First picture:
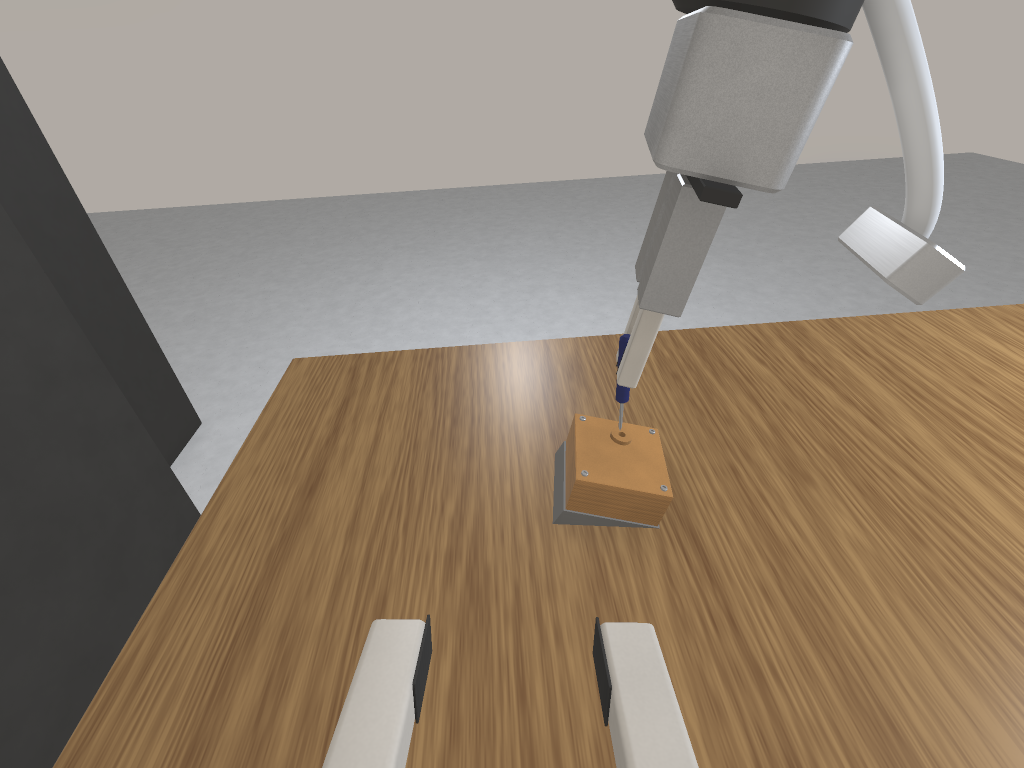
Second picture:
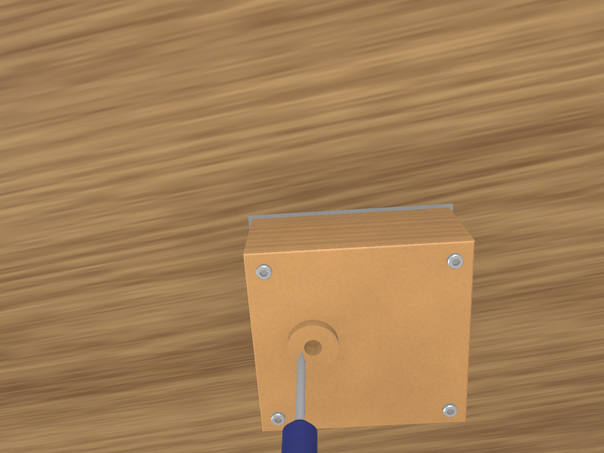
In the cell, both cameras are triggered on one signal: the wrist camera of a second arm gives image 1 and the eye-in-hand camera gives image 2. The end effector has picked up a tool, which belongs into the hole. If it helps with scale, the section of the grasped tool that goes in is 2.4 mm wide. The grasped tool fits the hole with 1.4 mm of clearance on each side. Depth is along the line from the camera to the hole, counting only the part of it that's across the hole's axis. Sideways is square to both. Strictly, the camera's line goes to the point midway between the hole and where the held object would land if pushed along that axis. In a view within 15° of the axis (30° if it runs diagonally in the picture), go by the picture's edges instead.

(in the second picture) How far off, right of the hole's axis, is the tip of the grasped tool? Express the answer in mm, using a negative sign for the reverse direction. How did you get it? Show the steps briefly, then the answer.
Tip at [301, 352], hole at [313, 347]
Gap along the axis ≈ 0.2 mm
Pushed straight in, it lands at [301, 352]
Its miss has a component of 11.5 px left
Scale that way ≈ 3.39 px/mm
Offset = 11.5 / 3.39 = 3.4 mm
Final answer: -3.4
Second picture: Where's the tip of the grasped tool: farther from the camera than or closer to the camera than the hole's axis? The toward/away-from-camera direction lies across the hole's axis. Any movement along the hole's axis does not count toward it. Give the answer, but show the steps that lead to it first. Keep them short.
The second picture: tip at [301, 352], hole at [313, 347]
The first picture: tip at [619, 430], hole at [621, 434]
Let g be the gap along the axis, d the offset away from the second picture's camera, and s the offset to the right in the second picture
s ≈ -3.4 mm
In the second picture it looks 1.2 mm out along the axis: 0.54 g + 0.84 d + 0.02 s = 1.2
In the first picture it looks 1.9 mm out along the axis: 0.79 g - 0.17 d - 0.59 s = 1.9
Solving: g = 0.2 mm, d = 1.4 mm
Final answer: farther
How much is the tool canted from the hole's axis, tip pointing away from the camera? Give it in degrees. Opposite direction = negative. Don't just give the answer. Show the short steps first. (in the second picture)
If it were straight, the tool would be seen about 33° from end-on
It's seen about 47° from end-on
Its tail end leans 47 - 33 = 14° farther from the camera, so its tip points closer to the camera
Final answer: -14
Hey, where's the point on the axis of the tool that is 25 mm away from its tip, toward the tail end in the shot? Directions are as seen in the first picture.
[622, 401]
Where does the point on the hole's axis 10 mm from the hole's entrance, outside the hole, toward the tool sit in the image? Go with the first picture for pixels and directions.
[626, 423]
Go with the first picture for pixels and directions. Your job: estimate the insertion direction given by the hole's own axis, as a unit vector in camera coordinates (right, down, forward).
[-0.16, 0.79, 0.58]
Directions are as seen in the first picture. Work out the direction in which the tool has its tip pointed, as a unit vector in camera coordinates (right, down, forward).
[0.06, 0.83, 0.55]
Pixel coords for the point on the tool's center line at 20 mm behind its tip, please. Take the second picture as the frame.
[300, 408]
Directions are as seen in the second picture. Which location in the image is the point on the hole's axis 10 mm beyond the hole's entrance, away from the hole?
[313, 367]
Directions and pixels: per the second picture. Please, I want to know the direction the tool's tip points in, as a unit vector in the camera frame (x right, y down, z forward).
[0.02, -0.55, 0.83]
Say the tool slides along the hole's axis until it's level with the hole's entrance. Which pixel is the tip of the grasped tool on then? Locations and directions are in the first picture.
[619, 430]
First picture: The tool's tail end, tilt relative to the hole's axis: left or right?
left
